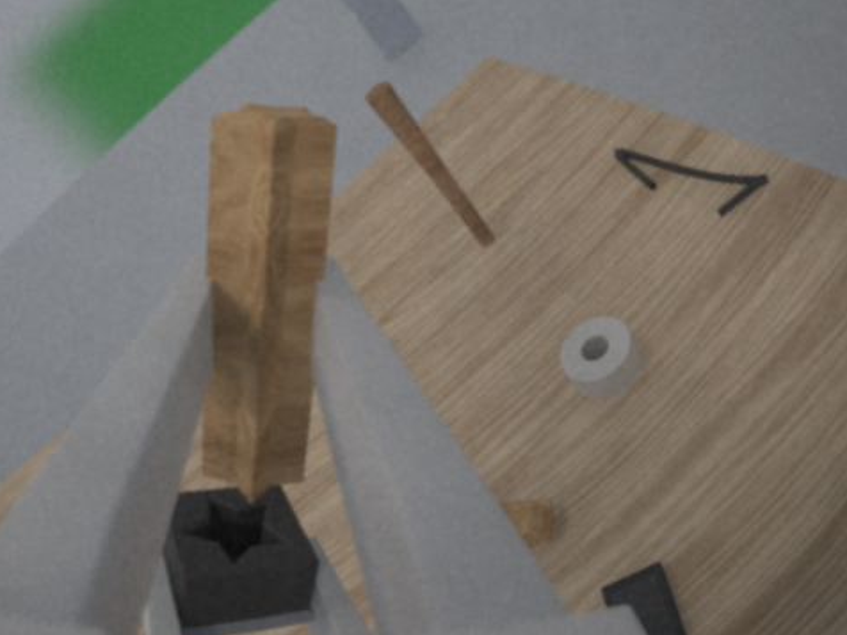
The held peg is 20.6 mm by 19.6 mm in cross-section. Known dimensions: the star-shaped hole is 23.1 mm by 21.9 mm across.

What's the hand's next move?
Tilt the held peg's rear end 3° to the right, pivoting on its tip. Move the held peg 2.3 mm to the left and 7.7 mm away from the viewer. Then push it straight in.

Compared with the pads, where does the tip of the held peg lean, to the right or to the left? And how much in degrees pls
Left, 2°

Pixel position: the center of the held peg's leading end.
[253, 473]

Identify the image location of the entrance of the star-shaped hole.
[236, 526]

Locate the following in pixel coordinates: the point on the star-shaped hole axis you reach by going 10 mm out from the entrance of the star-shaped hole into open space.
[239, 496]

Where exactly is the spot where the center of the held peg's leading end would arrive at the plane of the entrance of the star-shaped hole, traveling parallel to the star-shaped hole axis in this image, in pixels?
[243, 549]
